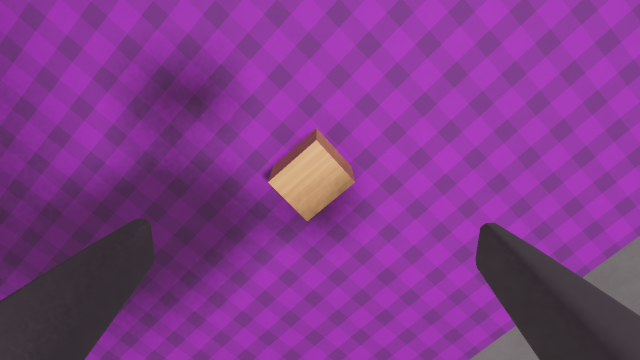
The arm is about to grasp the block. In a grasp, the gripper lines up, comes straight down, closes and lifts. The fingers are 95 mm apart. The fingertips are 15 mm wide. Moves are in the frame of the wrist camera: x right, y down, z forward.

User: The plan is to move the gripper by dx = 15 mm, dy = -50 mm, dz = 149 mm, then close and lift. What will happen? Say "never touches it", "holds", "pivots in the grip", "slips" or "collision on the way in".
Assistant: slips
